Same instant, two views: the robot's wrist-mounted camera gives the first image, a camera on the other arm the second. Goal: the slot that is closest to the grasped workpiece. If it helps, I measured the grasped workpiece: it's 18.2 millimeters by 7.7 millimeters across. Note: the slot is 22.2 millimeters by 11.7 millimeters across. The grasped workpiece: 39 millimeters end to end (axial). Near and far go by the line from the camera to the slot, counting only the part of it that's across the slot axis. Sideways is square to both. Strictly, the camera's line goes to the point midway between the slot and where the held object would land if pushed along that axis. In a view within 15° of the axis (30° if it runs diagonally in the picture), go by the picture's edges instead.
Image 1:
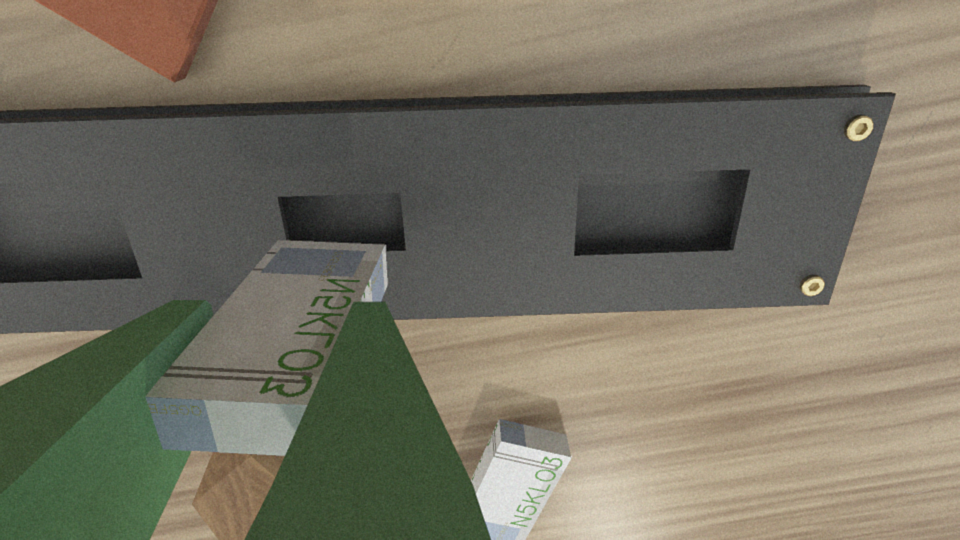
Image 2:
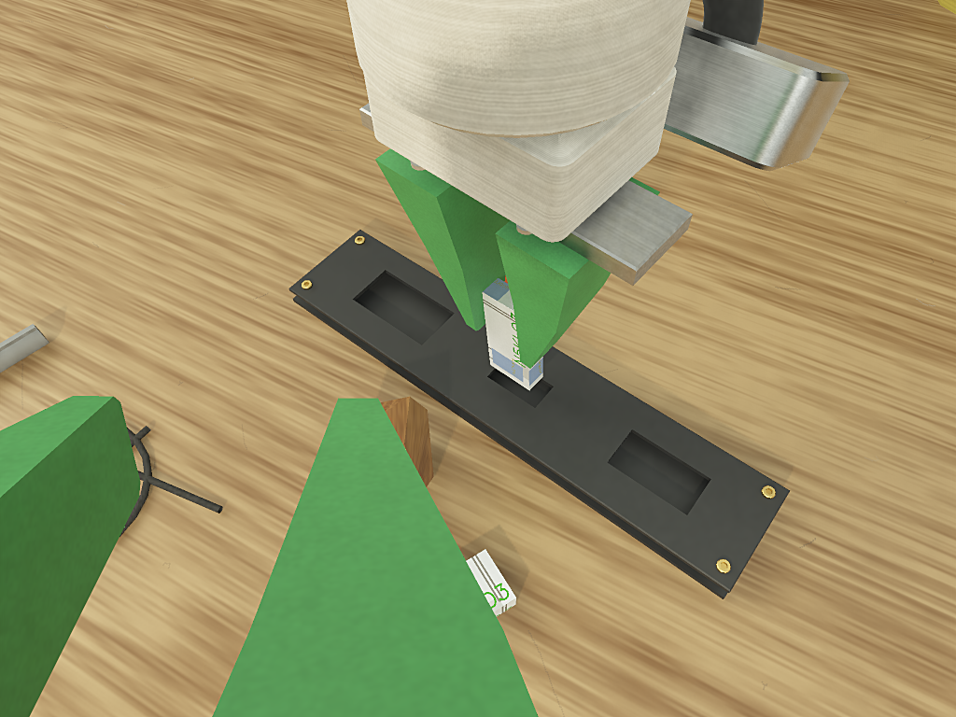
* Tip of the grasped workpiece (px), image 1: (333, 262)
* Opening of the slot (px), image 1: (343, 224)
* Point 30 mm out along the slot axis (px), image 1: (302, 311)
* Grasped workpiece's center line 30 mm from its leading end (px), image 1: (267, 373)
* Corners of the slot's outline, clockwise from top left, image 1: (277, 196), (400, 192), (405, 250), (289, 254)
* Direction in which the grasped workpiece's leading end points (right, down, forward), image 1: [0.04, -0.47, 0.88]
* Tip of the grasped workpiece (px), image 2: (516, 370)
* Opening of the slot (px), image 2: (520, 381)
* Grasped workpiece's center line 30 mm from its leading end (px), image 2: (513, 316)
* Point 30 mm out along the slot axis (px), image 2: (522, 334)
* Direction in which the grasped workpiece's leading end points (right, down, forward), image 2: [0.08, 0.60, 0.80]
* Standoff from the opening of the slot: 10.5 mm
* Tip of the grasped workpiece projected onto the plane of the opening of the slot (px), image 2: (516, 386)
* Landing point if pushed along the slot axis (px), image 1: (345, 236)

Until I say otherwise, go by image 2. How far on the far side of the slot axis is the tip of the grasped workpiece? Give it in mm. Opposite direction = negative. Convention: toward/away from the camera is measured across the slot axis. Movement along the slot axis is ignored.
-2.1

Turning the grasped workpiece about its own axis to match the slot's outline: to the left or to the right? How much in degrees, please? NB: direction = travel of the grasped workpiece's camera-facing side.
Right, 3°

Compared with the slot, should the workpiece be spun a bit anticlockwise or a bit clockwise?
anticlockwise

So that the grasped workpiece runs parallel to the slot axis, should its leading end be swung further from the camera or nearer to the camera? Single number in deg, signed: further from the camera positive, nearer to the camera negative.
2

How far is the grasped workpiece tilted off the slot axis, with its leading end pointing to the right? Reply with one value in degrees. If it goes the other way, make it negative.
3

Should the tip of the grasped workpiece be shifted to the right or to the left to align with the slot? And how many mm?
Right, 1.5 mm

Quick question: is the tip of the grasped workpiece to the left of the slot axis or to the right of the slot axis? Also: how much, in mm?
Left, 1.5 mm
